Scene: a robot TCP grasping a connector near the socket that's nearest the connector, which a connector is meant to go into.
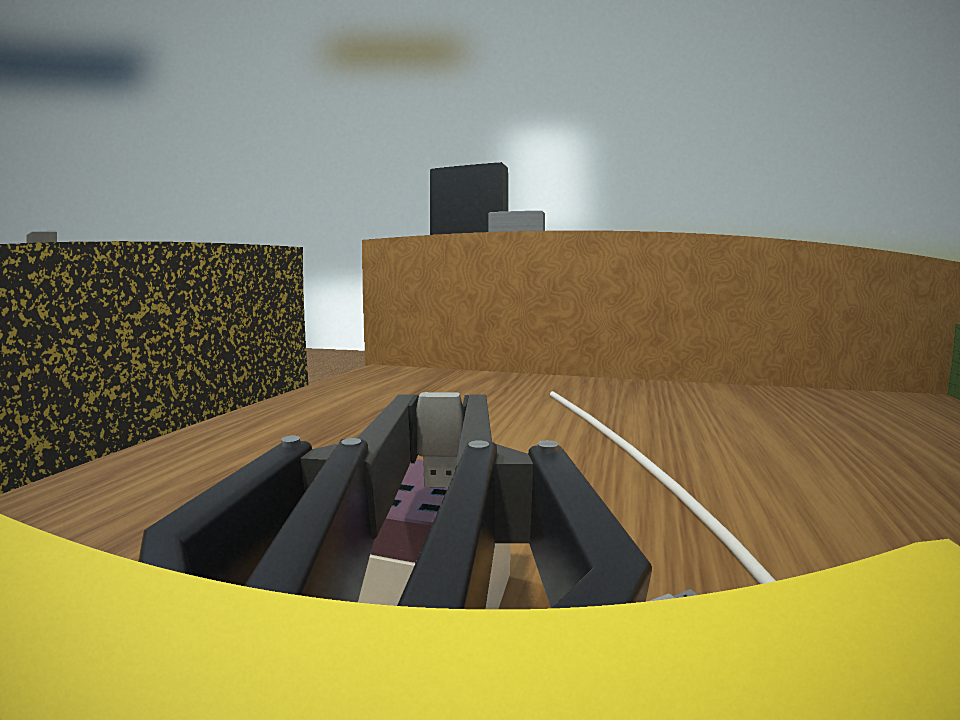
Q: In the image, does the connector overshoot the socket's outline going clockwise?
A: No.

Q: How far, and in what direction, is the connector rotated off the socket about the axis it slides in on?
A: 12.1 degrees counterclockwise

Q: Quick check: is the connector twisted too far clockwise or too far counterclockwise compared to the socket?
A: counterclockwise

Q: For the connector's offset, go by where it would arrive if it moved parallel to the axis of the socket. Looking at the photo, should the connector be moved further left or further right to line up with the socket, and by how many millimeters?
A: Further left, 2.1 mm
